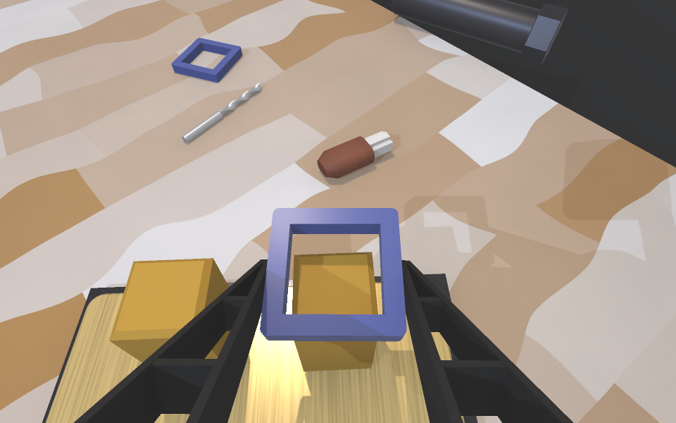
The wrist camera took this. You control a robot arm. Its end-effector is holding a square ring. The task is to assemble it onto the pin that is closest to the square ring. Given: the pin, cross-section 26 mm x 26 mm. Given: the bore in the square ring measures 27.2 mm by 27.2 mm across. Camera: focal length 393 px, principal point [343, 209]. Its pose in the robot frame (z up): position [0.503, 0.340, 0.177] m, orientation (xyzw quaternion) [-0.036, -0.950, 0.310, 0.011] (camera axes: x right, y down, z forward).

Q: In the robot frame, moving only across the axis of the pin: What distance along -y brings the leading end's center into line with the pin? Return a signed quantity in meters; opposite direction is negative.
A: -0.0010
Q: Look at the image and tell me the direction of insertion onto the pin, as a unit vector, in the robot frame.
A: [0.00, 0.00, -1.00]
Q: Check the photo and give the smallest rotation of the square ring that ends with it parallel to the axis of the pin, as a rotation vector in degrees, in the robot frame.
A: [6, -1, 0]
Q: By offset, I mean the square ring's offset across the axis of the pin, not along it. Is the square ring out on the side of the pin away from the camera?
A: Yes
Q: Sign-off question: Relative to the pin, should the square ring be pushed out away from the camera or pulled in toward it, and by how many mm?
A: In toward the camera, 1.0 mm
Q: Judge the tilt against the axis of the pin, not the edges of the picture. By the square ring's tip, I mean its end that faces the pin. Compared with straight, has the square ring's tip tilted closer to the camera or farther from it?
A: Farther from the camera.
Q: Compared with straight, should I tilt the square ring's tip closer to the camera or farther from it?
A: Closer to the camera.
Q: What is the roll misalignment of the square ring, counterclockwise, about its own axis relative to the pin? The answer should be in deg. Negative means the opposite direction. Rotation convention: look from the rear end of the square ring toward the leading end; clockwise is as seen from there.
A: -3
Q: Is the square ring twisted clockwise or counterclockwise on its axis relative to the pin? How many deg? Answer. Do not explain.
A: Clockwise, 3°
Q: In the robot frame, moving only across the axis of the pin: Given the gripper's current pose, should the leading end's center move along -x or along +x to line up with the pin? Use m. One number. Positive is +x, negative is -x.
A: 0.0004
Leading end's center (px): [335, 275]
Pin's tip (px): [334, 286]
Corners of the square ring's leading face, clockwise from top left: [276, 218], [395, 218], [404, 341], [263, 341]
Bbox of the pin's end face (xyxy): [297, 254, 372, 323]
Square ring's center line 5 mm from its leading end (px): [334, 268]
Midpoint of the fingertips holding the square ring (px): [335, 269]
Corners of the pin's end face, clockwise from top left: [299, 257], [366, 254], [372, 319], [297, 323]
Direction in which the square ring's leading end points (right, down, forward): [0.01, 0.51, 0.86]
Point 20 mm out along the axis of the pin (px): [332, 254]
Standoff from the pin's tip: 0.0060 m
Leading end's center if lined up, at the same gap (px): [333, 278]
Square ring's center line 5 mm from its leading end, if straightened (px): [334, 267]
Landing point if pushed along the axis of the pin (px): [335, 283]
